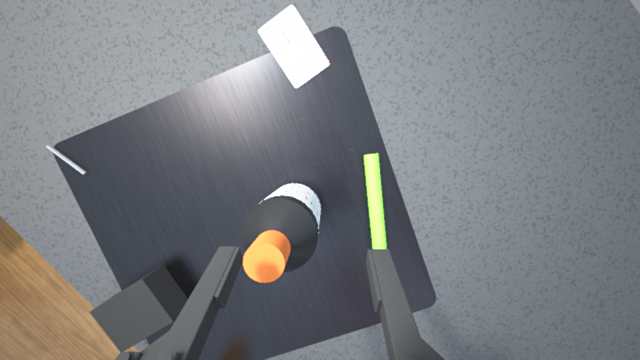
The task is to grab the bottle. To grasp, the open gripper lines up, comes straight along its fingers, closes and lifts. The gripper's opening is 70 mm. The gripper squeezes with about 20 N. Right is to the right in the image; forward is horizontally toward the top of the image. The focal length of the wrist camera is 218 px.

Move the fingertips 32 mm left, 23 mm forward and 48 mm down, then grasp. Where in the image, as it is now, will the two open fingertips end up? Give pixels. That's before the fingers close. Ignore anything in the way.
[223, 195] and [313, 196]

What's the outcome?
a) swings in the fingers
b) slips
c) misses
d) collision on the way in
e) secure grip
c

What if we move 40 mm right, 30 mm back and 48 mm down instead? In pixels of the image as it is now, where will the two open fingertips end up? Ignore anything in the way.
[317, 262] and [406, 263]

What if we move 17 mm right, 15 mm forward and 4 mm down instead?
[272, 225] and [395, 227]

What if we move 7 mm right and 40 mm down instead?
[272, 229] and [366, 230]
